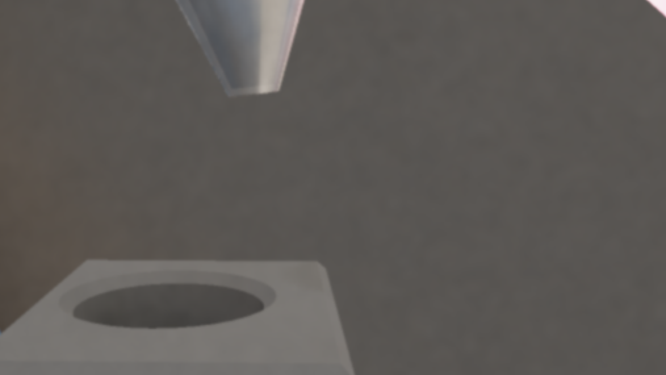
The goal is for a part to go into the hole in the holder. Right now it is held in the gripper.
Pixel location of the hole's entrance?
[169, 295]

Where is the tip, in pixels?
[253, 93]

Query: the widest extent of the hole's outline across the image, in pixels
192

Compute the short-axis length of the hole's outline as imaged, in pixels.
51

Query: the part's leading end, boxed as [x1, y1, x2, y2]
[228, 90, 278, 96]

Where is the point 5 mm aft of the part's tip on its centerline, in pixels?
[248, 47]

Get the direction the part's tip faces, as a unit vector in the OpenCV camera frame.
[0.12, 0.93, 0.34]

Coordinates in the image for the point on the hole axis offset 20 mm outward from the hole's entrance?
[162, 140]

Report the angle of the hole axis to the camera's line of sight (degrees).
75

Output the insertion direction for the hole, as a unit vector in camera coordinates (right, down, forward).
[0.00, 0.95, 0.32]

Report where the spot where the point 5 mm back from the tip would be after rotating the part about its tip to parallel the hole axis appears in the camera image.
[253, 47]

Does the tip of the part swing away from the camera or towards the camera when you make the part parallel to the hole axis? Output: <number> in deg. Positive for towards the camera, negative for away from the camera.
1

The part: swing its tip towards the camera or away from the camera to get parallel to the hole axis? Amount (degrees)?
1° towards

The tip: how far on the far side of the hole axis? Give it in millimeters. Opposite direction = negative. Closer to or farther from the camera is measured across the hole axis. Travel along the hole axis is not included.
-5.3

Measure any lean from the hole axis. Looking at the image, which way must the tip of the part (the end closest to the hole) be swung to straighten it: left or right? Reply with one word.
left

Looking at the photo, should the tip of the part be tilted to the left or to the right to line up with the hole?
To the left.

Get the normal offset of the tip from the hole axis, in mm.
12.2

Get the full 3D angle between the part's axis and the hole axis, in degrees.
7
